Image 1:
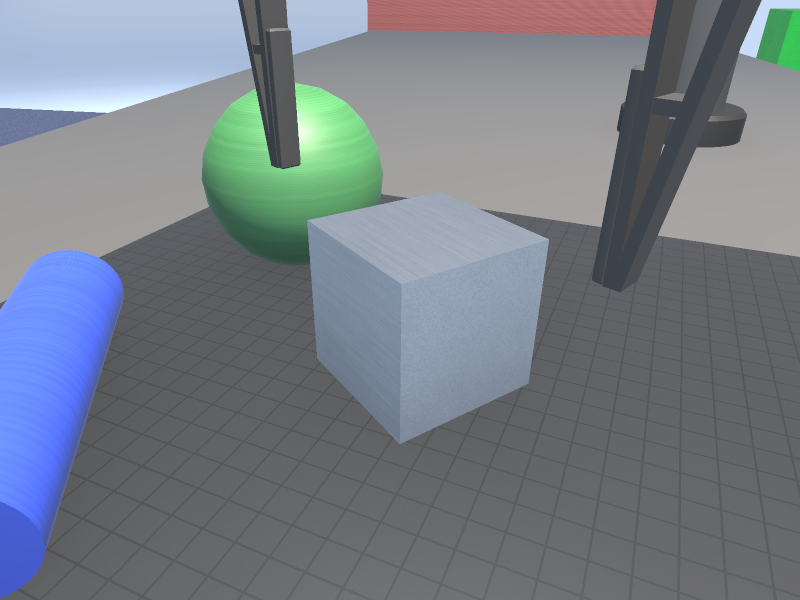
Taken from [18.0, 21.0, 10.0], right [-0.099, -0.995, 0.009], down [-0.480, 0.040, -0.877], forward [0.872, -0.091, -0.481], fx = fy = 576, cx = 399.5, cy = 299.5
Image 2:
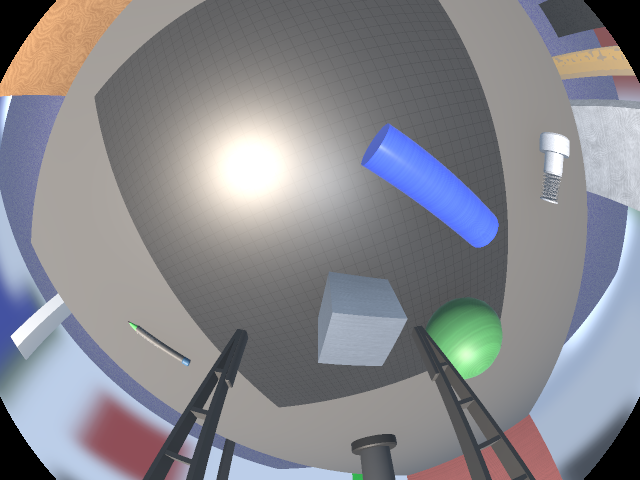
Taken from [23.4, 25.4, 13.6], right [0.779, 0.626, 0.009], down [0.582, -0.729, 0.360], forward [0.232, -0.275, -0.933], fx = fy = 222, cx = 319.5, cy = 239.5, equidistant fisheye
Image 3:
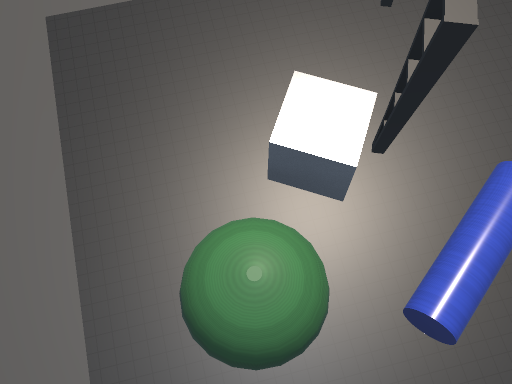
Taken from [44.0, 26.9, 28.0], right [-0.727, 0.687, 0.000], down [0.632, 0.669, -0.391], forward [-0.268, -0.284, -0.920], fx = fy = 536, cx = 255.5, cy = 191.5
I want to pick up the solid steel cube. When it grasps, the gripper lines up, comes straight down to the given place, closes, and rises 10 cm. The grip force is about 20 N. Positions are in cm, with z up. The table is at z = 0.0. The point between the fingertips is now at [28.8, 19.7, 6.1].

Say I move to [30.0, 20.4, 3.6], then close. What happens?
It slips out as the fingers close.
